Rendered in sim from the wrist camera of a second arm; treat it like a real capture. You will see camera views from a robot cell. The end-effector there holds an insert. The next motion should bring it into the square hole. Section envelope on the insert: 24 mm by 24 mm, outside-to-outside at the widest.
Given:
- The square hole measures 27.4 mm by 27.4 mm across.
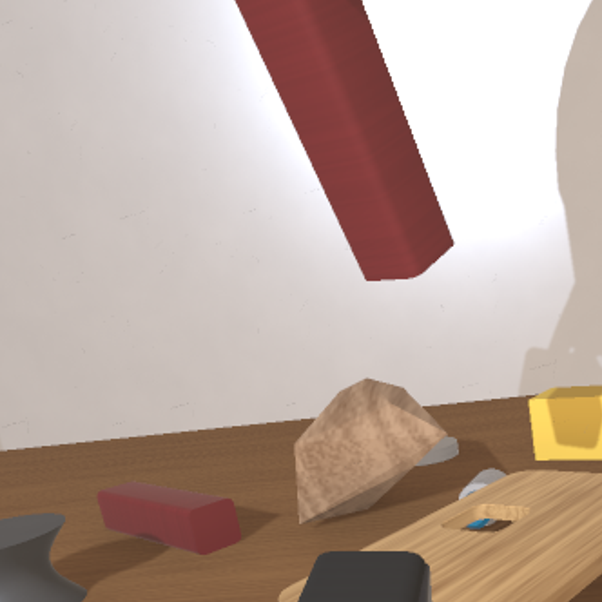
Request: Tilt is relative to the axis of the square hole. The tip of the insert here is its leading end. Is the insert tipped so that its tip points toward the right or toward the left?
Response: Its tip points toward the right.
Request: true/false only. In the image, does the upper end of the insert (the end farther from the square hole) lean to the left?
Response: true
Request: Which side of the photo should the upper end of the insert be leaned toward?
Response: The right.
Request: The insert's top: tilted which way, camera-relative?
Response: Toward the camera.
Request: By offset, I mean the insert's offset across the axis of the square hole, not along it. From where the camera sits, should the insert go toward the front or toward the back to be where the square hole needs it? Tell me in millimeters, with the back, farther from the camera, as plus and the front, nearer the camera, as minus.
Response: +15.0 mm
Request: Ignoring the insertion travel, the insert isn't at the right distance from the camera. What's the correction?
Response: Move it farther from the camera.
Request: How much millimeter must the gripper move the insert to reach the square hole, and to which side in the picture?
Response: 13.4 mm to the right
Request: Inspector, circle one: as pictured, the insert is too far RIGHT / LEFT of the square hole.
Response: Left
